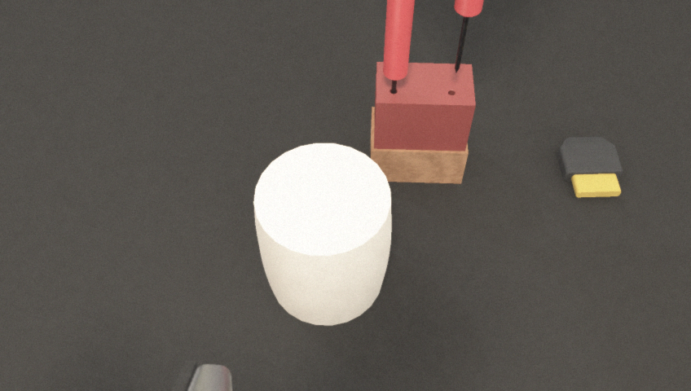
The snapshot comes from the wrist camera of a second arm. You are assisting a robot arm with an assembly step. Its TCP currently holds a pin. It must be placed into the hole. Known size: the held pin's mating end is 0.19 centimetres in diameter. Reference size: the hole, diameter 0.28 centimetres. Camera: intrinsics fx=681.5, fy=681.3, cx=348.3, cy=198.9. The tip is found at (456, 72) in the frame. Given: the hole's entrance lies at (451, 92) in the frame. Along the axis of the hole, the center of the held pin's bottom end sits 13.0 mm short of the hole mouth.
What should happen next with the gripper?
Shift the pin 2.2 mm away from the viewer. Then guide it straight in.

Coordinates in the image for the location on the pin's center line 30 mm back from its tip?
(467, 10)

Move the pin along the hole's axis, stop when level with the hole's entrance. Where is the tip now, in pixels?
(451, 96)

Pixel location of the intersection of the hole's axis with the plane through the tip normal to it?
(456, 68)

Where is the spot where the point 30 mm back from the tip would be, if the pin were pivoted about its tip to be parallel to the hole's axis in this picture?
(467, 10)

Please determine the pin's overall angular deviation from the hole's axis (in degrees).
0 degrees
